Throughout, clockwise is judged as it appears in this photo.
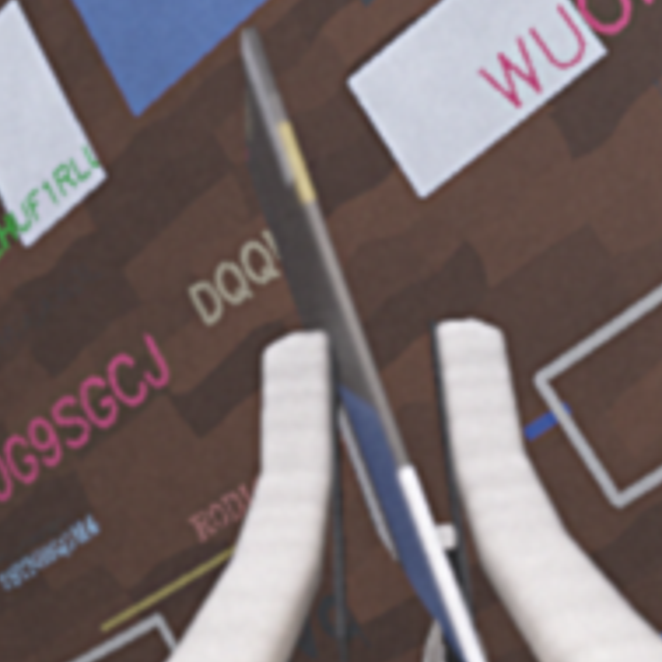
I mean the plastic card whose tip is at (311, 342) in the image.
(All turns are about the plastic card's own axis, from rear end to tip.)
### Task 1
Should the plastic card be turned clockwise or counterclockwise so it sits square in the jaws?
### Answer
clockwise
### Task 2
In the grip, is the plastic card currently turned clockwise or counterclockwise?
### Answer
counterclockwise
